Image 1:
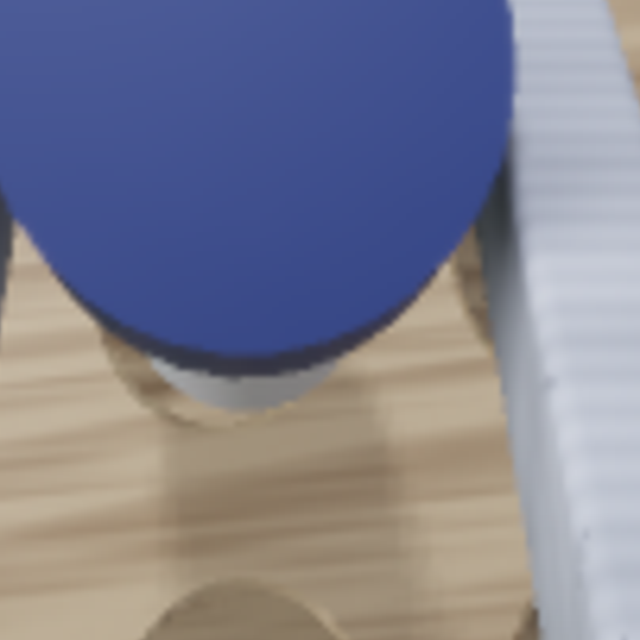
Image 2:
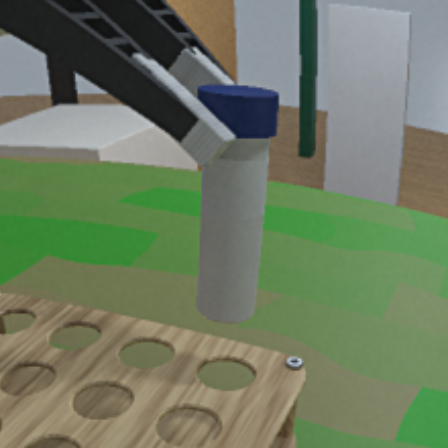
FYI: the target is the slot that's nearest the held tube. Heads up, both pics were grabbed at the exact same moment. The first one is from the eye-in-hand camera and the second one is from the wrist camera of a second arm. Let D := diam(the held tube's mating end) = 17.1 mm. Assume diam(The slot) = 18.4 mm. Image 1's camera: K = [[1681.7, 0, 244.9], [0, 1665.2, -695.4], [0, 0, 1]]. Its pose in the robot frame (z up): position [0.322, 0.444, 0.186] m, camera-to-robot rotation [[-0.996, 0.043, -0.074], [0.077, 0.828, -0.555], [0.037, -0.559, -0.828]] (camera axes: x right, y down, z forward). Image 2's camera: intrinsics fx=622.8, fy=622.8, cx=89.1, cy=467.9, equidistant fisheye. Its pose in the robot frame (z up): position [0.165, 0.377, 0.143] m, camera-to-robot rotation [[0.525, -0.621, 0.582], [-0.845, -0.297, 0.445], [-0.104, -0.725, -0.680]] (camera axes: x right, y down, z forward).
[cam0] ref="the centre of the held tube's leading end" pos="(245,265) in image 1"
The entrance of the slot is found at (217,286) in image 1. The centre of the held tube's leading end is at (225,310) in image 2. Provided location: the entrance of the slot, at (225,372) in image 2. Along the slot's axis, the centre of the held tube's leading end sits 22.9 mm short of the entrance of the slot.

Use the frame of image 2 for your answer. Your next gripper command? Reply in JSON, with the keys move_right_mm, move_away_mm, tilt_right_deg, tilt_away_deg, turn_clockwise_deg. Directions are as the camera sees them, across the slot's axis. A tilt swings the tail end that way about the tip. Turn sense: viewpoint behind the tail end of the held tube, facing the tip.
{"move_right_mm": 0.7, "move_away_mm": 1.2, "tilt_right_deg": -3, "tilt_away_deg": -1, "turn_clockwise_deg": 0}
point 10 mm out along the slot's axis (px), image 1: (220,277)
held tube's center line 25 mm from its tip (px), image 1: (245,206)
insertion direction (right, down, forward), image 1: [-0.04, 0.56, 0.83]
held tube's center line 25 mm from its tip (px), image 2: (231,231)
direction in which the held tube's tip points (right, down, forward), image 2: [0.05, 0.73, 0.68]
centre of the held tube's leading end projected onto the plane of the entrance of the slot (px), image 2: (223,374)
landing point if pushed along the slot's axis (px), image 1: (234,288)

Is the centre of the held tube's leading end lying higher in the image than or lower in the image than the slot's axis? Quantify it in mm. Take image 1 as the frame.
0.1 mm lower
